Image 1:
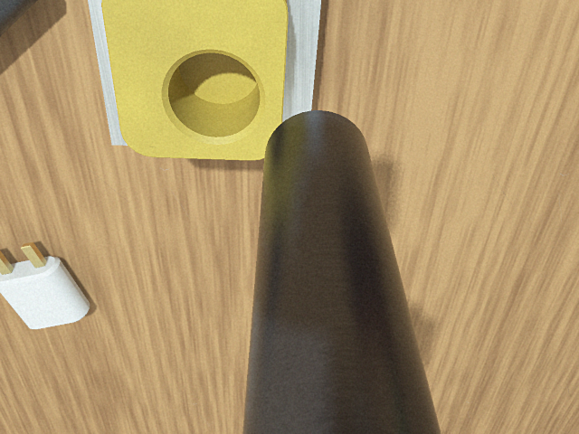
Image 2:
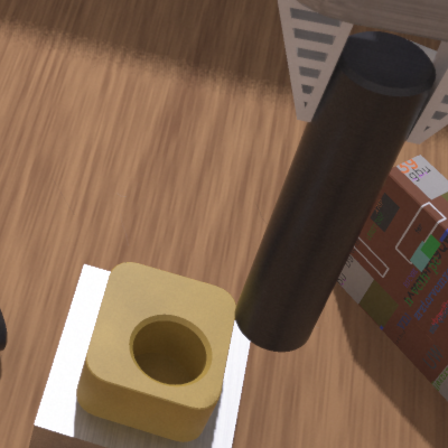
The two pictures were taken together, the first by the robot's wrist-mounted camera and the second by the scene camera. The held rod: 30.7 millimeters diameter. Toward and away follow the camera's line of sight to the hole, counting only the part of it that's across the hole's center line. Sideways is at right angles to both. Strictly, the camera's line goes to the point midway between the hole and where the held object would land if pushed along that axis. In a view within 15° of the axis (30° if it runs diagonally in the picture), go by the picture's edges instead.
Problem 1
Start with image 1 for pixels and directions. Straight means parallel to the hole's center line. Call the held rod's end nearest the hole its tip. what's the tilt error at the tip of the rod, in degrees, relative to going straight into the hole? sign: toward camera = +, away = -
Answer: -3.3°
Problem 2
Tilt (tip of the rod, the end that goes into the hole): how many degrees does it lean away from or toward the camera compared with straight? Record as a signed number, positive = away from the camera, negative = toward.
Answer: 3.3°
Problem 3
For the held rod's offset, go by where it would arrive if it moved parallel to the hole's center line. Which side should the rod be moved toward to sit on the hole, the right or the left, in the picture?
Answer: left
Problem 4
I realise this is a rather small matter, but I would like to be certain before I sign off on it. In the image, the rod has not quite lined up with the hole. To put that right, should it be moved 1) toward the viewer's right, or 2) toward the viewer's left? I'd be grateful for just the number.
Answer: 2
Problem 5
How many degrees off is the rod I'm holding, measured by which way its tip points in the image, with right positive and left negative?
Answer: 1.9°
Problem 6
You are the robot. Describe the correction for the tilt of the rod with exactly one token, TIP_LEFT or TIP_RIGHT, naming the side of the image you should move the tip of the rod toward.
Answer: TIP_LEFT
